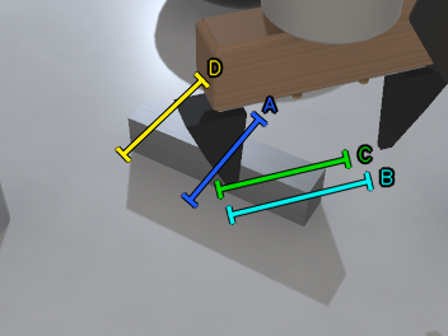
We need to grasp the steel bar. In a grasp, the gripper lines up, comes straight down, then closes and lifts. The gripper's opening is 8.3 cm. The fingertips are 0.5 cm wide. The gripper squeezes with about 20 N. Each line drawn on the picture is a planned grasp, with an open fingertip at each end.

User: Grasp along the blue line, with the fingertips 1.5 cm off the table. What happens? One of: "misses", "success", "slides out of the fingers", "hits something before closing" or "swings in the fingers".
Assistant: success
